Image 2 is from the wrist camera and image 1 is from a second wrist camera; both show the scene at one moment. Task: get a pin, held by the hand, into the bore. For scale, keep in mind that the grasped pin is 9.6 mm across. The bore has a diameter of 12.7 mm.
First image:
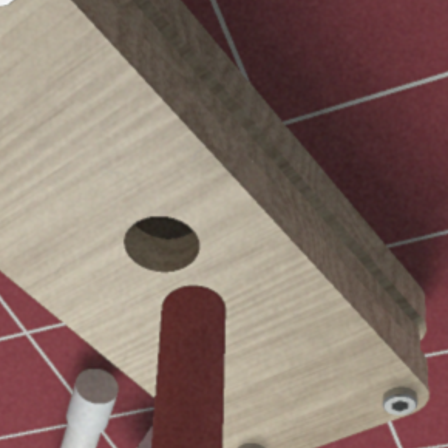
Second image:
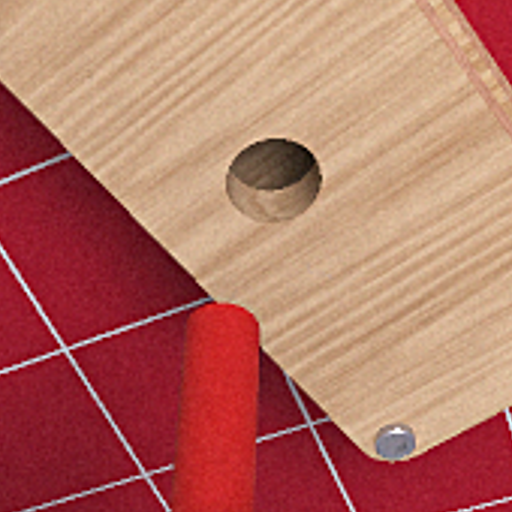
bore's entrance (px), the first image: (161, 244)
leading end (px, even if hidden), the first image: (193, 305)
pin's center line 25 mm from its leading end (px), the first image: (187, 432)
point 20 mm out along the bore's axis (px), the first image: (149, 337)
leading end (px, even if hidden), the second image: (222, 325)
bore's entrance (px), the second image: (273, 181)
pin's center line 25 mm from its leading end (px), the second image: (213, 474)
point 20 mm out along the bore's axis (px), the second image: (278, 272)
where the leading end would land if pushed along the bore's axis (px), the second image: (221, 234)
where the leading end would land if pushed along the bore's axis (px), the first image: (203, 209)

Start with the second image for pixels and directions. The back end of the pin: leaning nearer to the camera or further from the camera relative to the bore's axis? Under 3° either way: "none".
further

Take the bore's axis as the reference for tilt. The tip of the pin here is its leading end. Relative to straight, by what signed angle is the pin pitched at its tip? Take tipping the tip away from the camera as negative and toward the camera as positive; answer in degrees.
+5°

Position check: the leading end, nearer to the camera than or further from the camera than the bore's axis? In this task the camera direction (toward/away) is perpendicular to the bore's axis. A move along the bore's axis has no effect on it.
further

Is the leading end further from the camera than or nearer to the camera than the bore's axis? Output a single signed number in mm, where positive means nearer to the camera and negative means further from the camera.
-8

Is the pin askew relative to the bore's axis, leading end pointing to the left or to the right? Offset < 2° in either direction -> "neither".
right

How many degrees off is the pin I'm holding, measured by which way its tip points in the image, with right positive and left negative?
3°

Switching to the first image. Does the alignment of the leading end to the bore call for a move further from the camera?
yes

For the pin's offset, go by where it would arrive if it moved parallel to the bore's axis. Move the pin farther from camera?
Yes

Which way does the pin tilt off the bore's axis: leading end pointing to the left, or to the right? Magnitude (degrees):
left, 2°

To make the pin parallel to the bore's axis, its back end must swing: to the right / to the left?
left
